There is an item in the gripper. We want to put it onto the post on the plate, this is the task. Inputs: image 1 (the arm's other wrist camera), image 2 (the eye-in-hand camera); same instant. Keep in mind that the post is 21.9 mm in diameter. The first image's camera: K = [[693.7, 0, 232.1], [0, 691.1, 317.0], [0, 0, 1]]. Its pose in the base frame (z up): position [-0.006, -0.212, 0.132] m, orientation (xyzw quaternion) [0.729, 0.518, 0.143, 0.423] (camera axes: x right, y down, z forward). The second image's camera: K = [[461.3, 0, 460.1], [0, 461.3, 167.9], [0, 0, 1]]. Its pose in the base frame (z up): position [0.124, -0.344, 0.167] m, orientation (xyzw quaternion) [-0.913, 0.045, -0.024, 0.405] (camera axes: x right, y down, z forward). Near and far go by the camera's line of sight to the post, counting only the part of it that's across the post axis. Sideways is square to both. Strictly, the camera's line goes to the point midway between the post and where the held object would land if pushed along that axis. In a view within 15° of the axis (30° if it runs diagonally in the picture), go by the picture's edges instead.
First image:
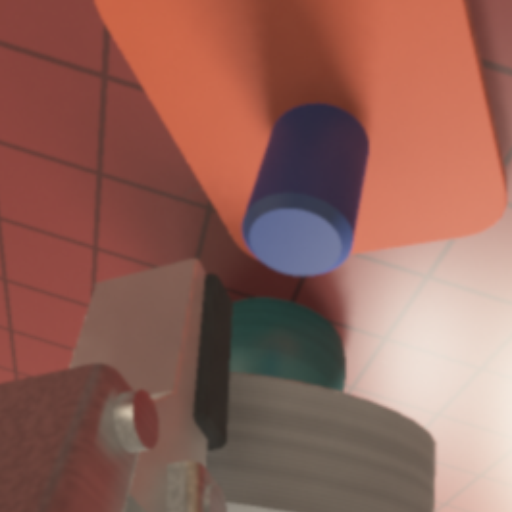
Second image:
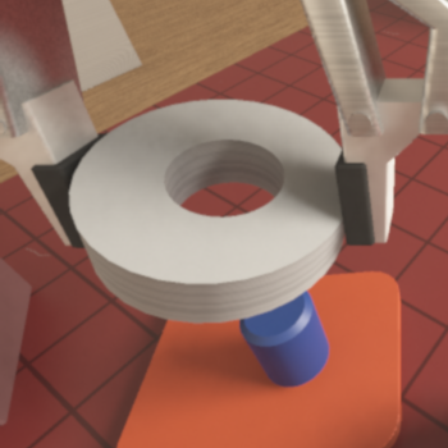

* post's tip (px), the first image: (294, 243)
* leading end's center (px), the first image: (249, 429)
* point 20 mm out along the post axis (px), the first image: (274, 324)
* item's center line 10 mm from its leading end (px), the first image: (240, 494)
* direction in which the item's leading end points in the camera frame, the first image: [0.14, -0.91, 0.39]
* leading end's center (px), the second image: (230, 218)
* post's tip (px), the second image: (274, 309)
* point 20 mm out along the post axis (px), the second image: (255, 270)
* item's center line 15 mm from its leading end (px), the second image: (227, 176)
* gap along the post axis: 41.5 mm
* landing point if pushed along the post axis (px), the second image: (274, 308)
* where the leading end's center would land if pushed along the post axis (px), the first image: (296, 243)

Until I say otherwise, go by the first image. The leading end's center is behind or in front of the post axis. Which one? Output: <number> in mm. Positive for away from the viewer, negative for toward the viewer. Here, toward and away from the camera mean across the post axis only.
-0.2

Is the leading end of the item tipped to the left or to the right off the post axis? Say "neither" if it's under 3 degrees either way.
left

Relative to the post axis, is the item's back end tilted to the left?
no

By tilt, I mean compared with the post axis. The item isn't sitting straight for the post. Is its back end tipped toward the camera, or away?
Away

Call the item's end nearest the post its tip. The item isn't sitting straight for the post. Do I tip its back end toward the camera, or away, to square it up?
Toward

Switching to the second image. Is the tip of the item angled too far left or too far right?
Too far left

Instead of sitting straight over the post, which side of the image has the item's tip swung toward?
Left

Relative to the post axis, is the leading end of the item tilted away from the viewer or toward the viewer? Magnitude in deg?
away, 10 degrees
